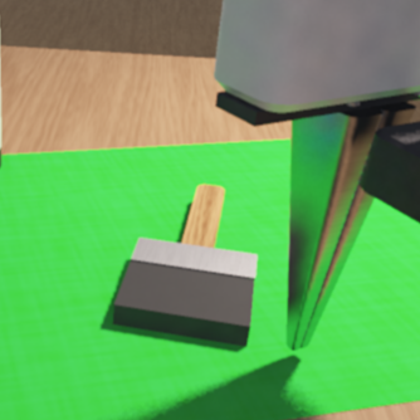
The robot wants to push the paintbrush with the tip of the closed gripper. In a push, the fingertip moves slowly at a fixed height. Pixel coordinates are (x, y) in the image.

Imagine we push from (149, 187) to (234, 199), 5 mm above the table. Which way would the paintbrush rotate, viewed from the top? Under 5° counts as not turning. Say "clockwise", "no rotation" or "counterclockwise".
clockwise
